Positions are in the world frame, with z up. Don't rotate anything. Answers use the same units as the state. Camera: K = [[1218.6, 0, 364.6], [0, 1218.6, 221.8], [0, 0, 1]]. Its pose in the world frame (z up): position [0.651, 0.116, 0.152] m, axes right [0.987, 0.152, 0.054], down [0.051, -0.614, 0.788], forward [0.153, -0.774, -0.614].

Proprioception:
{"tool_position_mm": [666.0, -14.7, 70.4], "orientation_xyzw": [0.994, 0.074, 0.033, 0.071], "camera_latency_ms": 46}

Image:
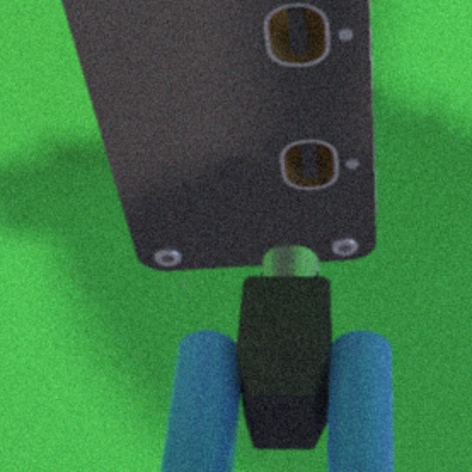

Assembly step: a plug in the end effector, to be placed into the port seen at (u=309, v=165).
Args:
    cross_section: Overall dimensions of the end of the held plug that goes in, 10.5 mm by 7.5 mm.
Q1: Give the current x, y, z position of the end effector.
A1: [666.0, -14.7, 70.4]
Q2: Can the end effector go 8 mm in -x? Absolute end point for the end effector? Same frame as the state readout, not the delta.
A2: [658.0, -14.7, 70.4]
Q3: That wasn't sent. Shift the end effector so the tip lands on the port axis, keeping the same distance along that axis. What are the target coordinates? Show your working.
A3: Now at [666.0, -14.7, 70.4]
Move by [4.6, -11.5, 0.0]
x: 666.0 + 4.6 = 670.6
y: -14.7 - 11.5 = -26.2
z: 70.4 + 0.0 = 70.4
So: [670.6, -26.2, 70.4]
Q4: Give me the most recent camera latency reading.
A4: 46 ms
